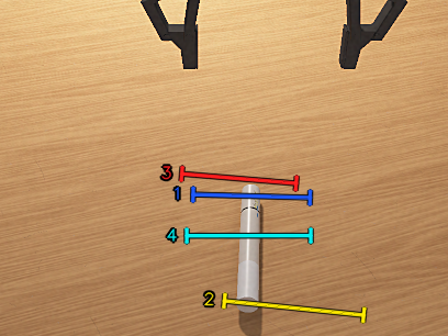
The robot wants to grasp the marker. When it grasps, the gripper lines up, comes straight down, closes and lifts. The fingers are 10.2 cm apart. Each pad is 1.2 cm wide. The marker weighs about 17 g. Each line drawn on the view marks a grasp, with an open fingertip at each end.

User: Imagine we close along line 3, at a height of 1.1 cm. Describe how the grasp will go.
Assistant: The fingers miss it, and close on air.
